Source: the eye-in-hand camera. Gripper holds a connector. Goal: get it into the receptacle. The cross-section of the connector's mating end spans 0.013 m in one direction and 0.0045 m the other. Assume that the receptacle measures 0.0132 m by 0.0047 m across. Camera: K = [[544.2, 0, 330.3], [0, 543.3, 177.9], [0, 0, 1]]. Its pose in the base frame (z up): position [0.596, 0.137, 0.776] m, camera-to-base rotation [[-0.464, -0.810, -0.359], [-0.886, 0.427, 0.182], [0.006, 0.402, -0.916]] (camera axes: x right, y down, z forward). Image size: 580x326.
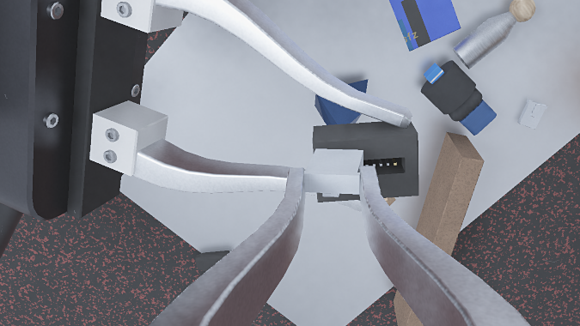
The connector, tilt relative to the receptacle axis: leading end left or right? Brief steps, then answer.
Leading end at [339, 156]
10 mm back along its center line: [334, 170]
If it were straight, that would be at [340, 169]
The difference has a component of 6.3 px left
At about 3.87 px/mm, that's 6.3 / 3.87 = 1.6 mm
Its tail end leans asin(1.6 / 10) = 9° that way, so its leading end points right
Final answer: right
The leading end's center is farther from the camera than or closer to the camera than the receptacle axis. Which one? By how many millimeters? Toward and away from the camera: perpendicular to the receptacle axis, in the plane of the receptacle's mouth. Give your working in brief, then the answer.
Leading end at [339, 156], receptacle at [381, 166]
Gap along the axis ≈ 2.5 mm
Pushed straight in, it lands at [339, 153]
Its miss has a component of 20.6 px closer to the camera
Scale that way ≈ 3.36 px/mm
Offset = 20.6 / 3.36 = 6.1 mm
Final answer: closer, 6.1 mm
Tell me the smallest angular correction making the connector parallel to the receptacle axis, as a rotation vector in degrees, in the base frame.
[9, -2, 0]
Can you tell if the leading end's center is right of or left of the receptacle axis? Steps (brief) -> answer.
Leading end at [339, 156], receptacle at [381, 166]
Gap along the axis ≈ 2.5 mm
Pushed straight in, it lands at [339, 153]
Its miss has a component of 38.8 px left
Scale that way ≈ 3.57 px/mm
Offset = 38.8 / 3.57 = 10.9 mm
Final answer: left
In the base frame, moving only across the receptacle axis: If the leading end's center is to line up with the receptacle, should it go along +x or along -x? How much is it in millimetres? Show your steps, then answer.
Move right ≈ 10.9 mm, along [-0.28, -0.96, -0.01]
Move farther from the camera ≈ 6.1 mm, along [-0.96, 0.28, 0.05]
x: 10.9 × -0.28 + 6.1 × -0.96 = -8.9 mm
Final answer: -x, 8.9 mm
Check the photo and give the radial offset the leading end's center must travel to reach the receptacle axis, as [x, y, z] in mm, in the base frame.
[-8.9, -8.7, 0.1]
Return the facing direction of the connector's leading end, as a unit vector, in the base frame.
[-0.07, -0.13, -0.99]
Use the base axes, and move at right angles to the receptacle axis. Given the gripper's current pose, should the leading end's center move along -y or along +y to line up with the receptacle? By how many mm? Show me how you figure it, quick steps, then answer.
Move right ≈ 10.9 mm, along [-0.28, -0.96, -0.01]
Move farther from the camera ≈ 6.1 mm, along [-0.96, 0.28, 0.05]
y: 10.9 × -0.96 + 6.1 × 0.28 = -8.8 mm
Final answer: -y, 8.8 mm
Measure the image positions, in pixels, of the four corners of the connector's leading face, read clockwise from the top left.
[316, 148], [363, 149], [363, 164], [316, 163]
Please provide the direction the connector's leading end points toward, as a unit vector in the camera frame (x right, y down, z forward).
[0.15, -0.40, 0.91]
